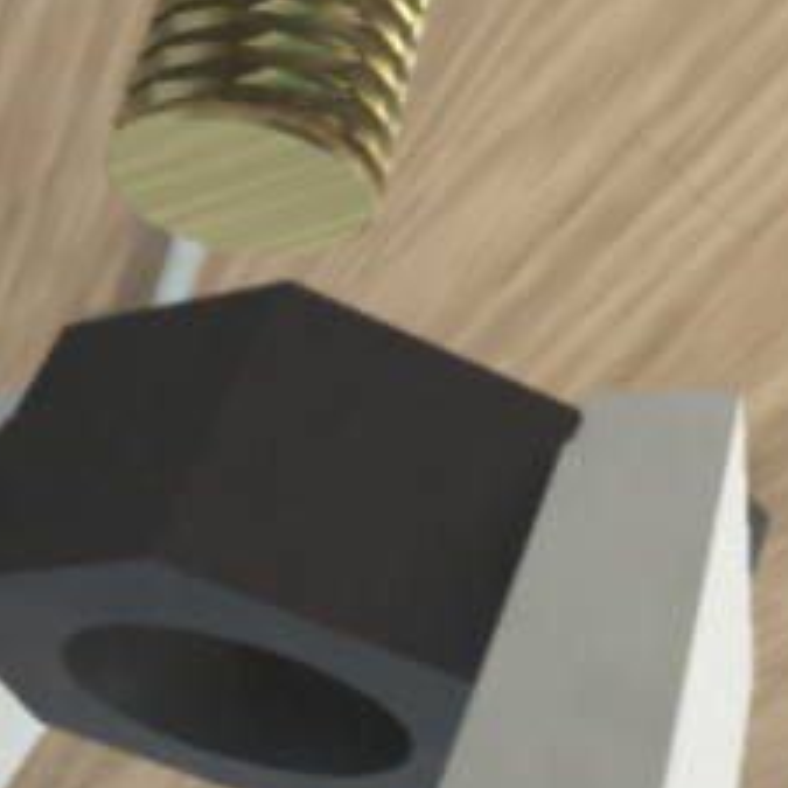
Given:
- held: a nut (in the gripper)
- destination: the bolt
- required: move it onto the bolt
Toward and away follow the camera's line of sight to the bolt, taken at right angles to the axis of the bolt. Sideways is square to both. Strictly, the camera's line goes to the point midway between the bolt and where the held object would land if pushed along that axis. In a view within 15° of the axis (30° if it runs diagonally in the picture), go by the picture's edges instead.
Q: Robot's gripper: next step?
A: Swing the nut's rear end 10 degrees right, pivoting on its leading end. Shift the nut 10.9 mm left and 8.0 mm to the far side. Then slide it straight on.

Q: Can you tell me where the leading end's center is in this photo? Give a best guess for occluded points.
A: [352, 441]

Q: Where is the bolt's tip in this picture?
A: [241, 191]

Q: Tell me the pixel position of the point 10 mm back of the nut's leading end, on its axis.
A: [288, 589]

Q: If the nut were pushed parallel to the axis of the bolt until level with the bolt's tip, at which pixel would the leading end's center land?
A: [412, 166]

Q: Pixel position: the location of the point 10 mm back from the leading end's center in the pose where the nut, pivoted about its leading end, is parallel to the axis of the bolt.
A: [317, 596]
